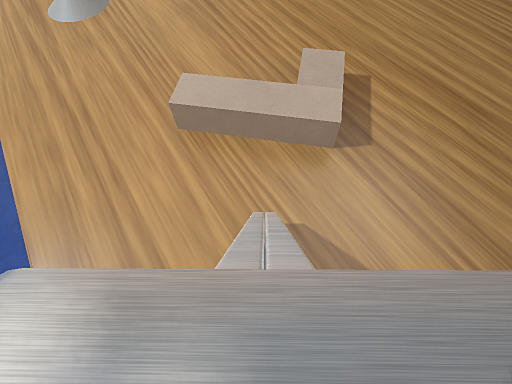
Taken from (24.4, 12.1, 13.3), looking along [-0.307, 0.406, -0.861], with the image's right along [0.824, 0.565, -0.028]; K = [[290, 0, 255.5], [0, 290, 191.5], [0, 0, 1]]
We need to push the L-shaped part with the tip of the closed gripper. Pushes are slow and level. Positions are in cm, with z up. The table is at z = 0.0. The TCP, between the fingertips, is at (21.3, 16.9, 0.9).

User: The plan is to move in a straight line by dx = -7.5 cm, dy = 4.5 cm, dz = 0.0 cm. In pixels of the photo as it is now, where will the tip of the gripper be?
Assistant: (203, 104)

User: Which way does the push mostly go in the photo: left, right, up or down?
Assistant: up

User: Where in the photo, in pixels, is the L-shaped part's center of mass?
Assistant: (274, 102)

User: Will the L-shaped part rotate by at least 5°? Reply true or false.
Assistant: true
